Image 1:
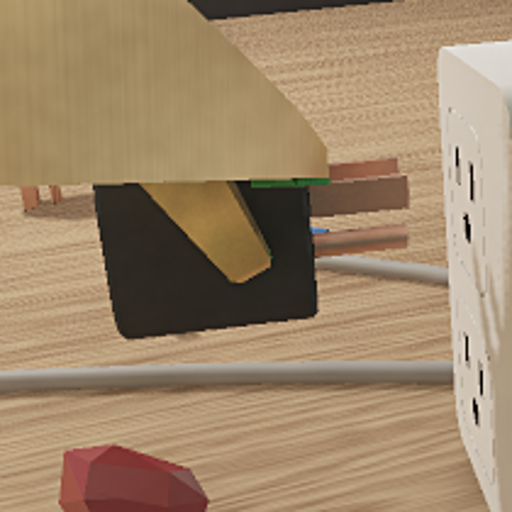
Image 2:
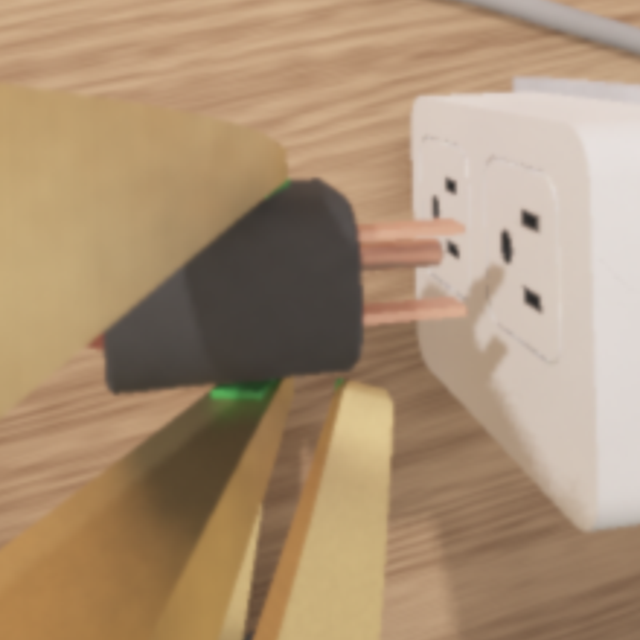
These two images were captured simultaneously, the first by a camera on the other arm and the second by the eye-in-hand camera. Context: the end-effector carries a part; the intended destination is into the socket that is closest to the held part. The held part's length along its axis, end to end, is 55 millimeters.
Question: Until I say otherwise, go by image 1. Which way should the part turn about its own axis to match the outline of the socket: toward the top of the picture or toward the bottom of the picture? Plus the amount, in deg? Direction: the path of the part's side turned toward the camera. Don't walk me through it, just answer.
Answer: 0 deg

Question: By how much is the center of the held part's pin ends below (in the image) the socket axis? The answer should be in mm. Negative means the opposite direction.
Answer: 0

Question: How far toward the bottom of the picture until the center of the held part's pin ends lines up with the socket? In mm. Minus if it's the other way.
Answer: 0
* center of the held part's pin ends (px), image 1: [405, 206]
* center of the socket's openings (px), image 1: [465, 199]
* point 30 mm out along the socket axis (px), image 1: [311, 216]
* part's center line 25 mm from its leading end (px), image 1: [275, 220]
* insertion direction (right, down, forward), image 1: [0.99, -0.11, 0.11]
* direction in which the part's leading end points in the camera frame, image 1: [0.99, -0.11, 0.11]
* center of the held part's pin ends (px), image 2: [450, 258]
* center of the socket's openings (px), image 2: [519, 253]
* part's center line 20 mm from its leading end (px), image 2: [330, 268]
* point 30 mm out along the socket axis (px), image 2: [342, 267]
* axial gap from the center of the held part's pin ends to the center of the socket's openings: 12 mm
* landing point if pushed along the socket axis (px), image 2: [518, 253]
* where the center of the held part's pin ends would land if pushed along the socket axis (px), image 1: [465, 200]
